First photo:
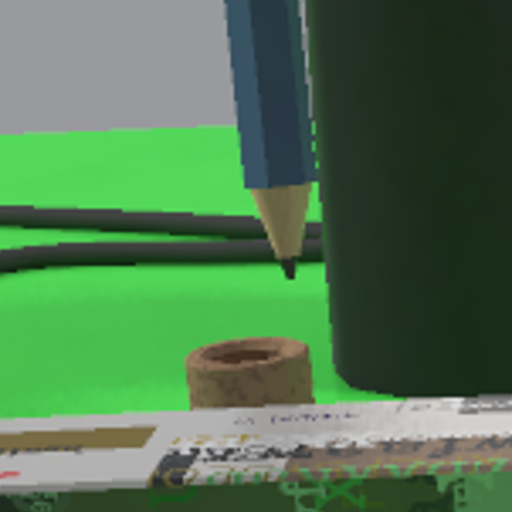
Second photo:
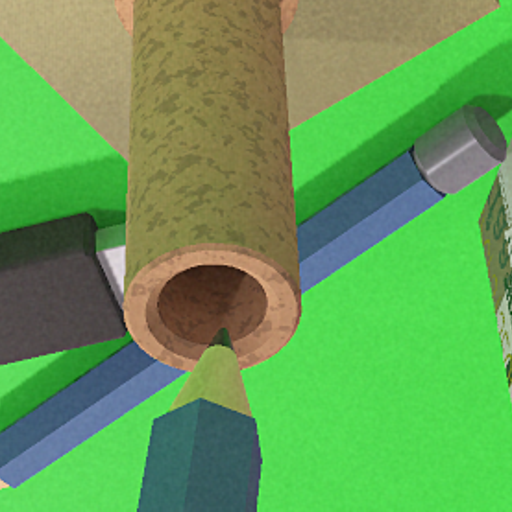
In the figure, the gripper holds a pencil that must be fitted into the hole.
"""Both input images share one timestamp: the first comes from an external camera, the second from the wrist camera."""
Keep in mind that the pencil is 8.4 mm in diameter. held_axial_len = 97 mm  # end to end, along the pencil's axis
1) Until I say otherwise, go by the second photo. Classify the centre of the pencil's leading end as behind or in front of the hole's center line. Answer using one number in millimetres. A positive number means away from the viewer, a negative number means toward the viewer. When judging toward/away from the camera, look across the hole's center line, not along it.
-6

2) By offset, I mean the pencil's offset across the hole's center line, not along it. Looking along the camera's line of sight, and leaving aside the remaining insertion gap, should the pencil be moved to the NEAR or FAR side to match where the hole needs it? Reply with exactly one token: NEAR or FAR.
FAR

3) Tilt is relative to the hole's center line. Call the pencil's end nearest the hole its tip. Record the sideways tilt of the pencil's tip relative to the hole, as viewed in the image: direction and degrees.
Right, 7°

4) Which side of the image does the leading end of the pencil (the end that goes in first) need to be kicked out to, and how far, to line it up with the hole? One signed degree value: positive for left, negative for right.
7°

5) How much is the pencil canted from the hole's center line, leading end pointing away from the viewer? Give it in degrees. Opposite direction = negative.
0

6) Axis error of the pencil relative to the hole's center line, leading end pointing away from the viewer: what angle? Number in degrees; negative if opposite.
0
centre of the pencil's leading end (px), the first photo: (290, 279)
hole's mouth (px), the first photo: (247, 351)
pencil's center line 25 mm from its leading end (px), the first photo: (267, 58)
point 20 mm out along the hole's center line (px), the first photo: (229, 178)
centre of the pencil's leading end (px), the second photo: (223, 331)
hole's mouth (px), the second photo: (212, 313)
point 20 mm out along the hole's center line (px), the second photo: (216, 509)
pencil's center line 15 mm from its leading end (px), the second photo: (201, 485)
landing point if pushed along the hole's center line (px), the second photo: (221, 260)
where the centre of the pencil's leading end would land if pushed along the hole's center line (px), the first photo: (297, 347)

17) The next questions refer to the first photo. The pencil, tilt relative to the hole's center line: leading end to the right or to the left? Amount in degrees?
0°
